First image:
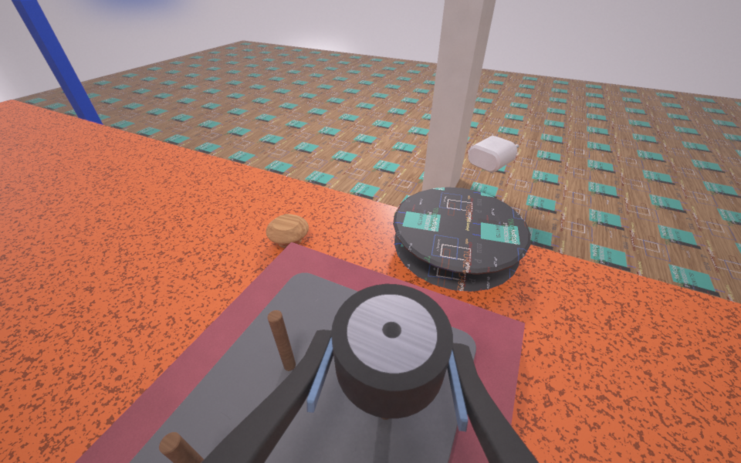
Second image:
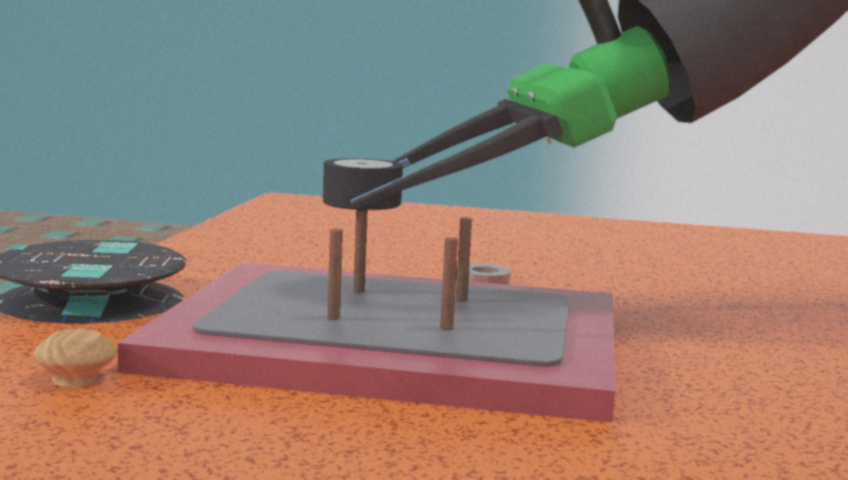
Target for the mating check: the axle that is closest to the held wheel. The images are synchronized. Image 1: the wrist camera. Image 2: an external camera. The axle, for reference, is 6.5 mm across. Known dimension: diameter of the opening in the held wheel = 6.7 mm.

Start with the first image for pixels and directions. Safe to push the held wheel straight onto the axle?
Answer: Yes. It's lined up and straight, so slide it straight on.

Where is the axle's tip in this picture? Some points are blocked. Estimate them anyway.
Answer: (389, 366)

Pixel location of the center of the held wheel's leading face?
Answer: (389, 361)

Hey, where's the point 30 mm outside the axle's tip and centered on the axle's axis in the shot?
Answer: (392, 321)

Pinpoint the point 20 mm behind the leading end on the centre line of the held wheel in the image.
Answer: (391, 332)

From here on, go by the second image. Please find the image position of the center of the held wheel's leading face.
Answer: (362, 203)

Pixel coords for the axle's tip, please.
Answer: (361, 210)

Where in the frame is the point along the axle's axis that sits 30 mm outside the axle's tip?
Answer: (363, 154)

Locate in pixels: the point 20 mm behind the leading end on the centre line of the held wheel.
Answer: (363, 166)

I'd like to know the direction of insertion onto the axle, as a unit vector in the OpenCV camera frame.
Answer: [-0.04, 0.98, 0.20]

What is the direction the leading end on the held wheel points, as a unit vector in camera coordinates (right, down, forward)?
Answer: [-0.04, 0.98, 0.20]

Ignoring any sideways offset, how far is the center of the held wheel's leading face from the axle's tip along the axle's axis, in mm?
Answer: 3.5 mm

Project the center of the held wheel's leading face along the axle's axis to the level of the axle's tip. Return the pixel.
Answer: (361, 210)

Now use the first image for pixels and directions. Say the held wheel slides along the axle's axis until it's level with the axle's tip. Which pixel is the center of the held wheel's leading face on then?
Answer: (389, 366)
